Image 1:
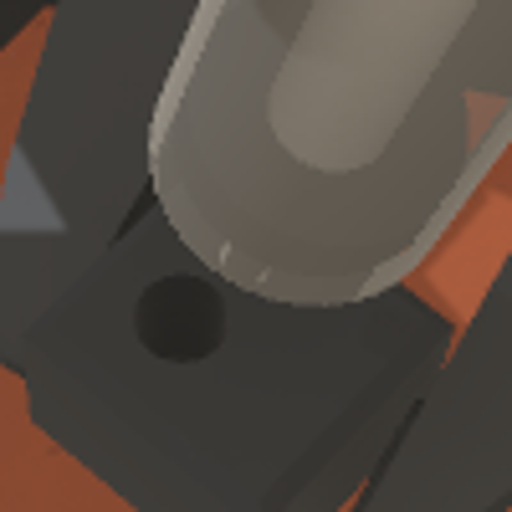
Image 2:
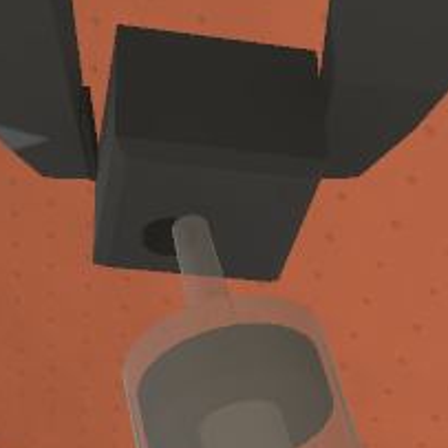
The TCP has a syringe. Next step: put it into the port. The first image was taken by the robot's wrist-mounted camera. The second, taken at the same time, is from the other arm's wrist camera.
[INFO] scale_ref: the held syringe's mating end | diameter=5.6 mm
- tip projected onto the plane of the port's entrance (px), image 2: (189, 207)
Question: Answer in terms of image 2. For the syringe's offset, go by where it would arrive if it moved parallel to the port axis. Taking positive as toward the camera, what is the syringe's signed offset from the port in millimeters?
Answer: +6 mm
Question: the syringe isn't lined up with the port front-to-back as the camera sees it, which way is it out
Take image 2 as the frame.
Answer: forward, toward the camera
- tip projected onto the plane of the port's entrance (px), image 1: (243, 277)
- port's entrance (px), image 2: (170, 237)
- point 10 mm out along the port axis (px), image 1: (184, 268)
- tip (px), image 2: (189, 227)
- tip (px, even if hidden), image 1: (244, 262)
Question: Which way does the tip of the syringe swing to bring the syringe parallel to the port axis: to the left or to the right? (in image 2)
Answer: right
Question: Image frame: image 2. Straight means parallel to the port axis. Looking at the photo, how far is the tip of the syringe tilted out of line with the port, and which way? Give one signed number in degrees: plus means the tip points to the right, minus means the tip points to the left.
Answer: -10°
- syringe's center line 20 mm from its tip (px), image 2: (222, 353)
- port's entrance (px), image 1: (181, 318)
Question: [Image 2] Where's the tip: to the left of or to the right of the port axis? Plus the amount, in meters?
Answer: 0.002 m right
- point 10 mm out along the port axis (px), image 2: (171, 298)
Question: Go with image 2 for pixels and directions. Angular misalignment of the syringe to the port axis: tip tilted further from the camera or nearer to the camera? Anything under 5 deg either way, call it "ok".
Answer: ok
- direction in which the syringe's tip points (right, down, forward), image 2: [-0.20, -0.81, 0.55]
